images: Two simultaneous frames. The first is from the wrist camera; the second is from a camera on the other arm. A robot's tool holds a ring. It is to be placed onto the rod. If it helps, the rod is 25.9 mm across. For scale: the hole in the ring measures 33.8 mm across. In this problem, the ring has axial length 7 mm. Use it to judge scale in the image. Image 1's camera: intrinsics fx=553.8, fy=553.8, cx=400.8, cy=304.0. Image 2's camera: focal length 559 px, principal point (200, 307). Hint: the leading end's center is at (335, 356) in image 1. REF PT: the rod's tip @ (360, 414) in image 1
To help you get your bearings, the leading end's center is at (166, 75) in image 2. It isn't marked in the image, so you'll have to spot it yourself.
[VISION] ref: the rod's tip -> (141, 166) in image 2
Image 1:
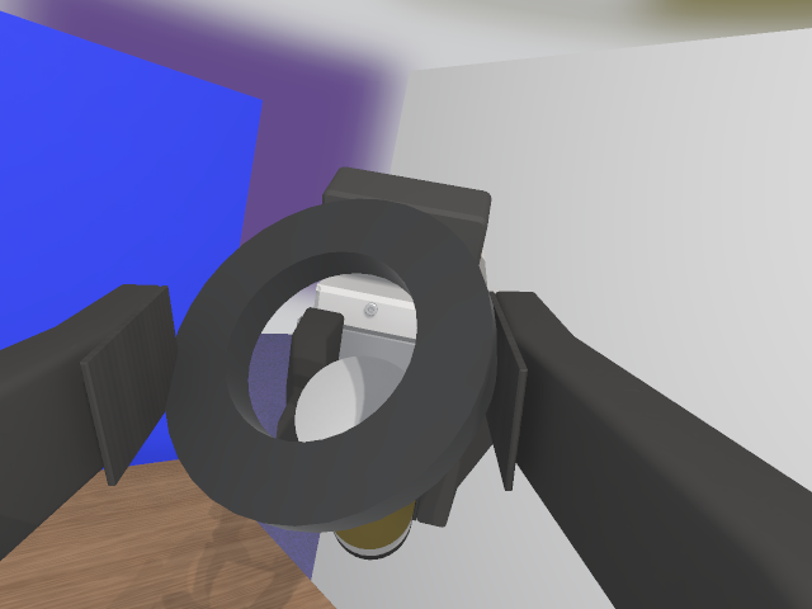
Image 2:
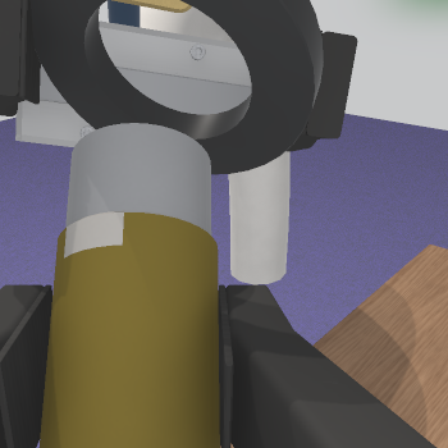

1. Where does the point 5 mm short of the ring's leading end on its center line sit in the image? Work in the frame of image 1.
(323, 344)
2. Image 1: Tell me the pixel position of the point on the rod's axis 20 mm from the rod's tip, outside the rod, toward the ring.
(355, 372)
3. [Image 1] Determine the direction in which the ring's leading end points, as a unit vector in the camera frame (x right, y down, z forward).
[0.30, 0.47, 0.83]
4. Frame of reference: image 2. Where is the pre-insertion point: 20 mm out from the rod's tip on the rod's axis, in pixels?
(145, 78)
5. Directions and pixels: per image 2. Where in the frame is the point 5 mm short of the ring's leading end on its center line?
(175, 57)
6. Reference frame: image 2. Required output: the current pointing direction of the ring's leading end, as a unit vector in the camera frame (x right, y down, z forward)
[-0.31, 0.87, -0.39]
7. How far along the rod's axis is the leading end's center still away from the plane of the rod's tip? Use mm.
18.4 mm
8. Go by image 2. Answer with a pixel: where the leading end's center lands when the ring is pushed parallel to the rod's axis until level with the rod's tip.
(165, 157)
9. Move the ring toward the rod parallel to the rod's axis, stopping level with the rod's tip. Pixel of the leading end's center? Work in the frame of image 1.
(342, 397)
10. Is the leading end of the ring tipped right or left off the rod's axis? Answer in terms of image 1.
Right
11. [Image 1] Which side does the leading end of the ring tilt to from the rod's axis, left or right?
Right
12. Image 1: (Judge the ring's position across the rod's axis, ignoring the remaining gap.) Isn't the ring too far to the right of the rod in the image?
No
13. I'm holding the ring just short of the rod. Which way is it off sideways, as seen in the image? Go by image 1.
Left.
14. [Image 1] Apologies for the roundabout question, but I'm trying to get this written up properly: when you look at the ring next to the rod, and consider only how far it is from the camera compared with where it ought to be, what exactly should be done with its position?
Move it closer to the camera
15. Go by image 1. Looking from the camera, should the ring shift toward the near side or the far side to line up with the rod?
Near side
